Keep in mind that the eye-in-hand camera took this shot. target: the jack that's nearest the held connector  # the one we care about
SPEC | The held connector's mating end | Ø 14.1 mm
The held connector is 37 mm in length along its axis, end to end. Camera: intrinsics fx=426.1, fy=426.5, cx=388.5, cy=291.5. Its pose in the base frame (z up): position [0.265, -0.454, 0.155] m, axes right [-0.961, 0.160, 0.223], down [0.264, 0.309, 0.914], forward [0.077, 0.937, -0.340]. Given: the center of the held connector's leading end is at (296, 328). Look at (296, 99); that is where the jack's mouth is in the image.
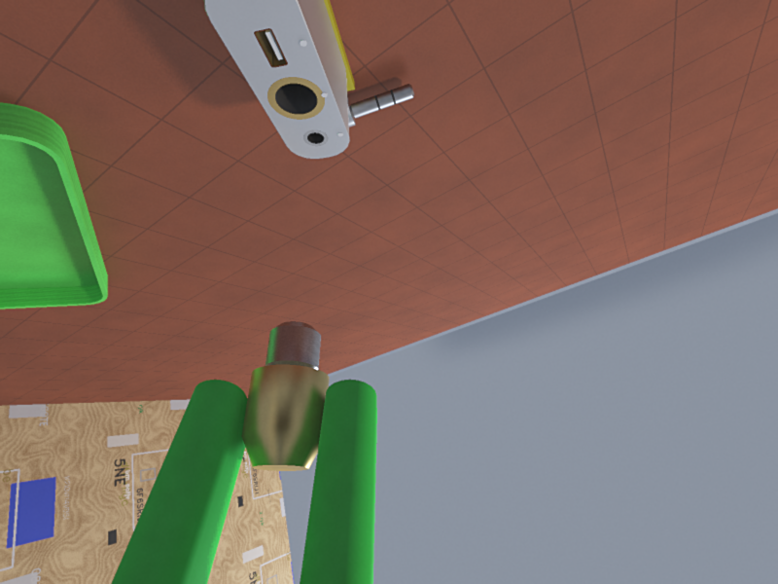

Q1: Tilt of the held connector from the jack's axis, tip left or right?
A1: Right
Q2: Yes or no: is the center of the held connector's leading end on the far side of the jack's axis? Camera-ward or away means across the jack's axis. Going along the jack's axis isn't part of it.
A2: No
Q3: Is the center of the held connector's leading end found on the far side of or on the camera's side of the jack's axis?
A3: Camera's side
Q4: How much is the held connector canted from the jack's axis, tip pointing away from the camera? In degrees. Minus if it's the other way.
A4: +8
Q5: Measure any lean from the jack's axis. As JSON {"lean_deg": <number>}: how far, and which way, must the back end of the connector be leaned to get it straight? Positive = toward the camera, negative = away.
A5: {"lean_deg": -8}
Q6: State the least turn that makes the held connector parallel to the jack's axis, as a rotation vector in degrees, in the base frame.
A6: [-10, -3, 2]
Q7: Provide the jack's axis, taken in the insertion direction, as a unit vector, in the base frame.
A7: [-0.16, 0.00, -0.99]
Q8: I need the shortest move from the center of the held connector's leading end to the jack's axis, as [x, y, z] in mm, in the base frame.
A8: [0.2, 0.9, 0.0]
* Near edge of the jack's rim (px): (296, 83)
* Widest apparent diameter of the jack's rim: 43 px
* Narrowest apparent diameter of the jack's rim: 31 px
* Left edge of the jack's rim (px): (275, 97)
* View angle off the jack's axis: 47 degrees
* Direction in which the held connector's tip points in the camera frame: [0.00, -0.88, 0.47]
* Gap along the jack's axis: 82.0 mm
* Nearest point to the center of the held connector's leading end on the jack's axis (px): (296, 329)
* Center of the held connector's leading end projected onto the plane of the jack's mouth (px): (296, 97)
